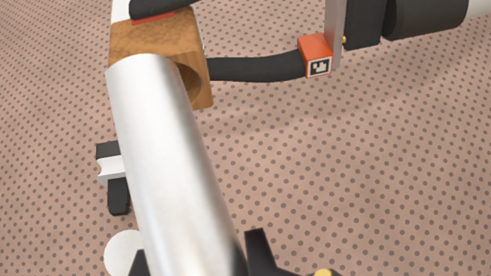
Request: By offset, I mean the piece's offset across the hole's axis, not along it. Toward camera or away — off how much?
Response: 14 mm toward the camera.
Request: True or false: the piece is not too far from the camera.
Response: True
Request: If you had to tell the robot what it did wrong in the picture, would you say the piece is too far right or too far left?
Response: I'd say it's too far left.
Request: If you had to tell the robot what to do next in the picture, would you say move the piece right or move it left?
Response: I'd say move it right.
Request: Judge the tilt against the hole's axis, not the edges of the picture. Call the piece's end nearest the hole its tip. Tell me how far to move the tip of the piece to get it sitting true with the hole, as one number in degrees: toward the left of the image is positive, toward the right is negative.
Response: -10.8°
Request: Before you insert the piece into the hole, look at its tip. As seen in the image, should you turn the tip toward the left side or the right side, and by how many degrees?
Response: The right side, 10.8 degrees
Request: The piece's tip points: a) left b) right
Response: a
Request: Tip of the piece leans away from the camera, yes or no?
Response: No
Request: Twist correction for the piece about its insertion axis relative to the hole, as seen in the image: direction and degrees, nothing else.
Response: clockwise 2.0°
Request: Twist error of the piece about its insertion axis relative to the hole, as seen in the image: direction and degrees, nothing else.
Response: counterclockwise 2.0°
